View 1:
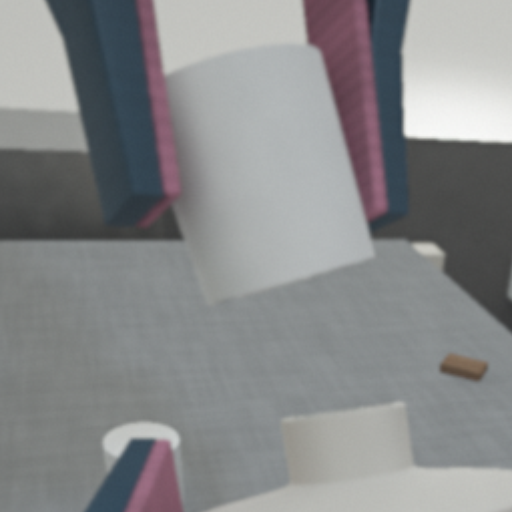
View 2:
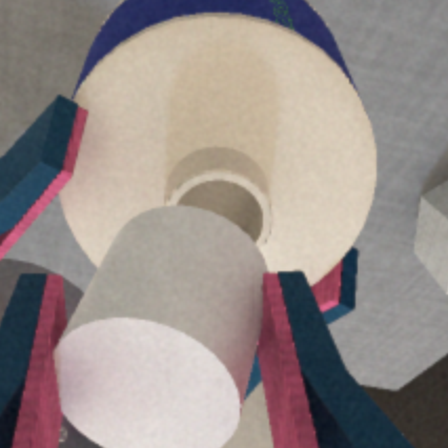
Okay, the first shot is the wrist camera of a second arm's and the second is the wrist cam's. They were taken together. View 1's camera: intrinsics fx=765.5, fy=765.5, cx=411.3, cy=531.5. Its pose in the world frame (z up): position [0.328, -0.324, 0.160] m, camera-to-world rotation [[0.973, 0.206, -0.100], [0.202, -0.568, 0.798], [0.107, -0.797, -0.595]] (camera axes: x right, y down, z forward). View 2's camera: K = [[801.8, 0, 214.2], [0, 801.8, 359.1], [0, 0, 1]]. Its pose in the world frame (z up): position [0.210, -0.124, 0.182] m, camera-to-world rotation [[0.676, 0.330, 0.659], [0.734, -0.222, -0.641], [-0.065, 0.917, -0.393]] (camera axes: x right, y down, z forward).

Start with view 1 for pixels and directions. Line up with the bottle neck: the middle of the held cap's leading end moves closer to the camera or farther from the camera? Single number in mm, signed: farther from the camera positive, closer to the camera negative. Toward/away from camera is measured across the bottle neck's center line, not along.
2
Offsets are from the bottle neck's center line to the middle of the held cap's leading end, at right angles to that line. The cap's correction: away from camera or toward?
Away from the camera.
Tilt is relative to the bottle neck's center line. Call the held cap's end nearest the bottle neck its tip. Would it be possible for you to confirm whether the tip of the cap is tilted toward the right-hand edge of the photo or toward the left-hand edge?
It is tilted toward the right-hand edge.
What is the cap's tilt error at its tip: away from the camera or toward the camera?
The tip is off by 9° away from the camera.
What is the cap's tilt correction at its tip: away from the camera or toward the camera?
The tip needs 9° toward the camera.
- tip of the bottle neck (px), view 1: (342, 410)
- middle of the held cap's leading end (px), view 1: (292, 282)
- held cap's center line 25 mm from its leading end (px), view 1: (238, 109)
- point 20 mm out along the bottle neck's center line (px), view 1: (324, 286)
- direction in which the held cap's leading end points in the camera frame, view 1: [0.26, 0.90, 0.34]
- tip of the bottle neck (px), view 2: (217, 222)
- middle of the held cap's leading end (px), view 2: (188, 277)
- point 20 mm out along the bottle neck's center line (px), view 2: (219, 279)
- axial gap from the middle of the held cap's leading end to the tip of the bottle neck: 21 mm
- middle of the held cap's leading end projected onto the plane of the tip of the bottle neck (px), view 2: (190, 217)
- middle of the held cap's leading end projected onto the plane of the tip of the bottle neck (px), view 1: (312, 414)
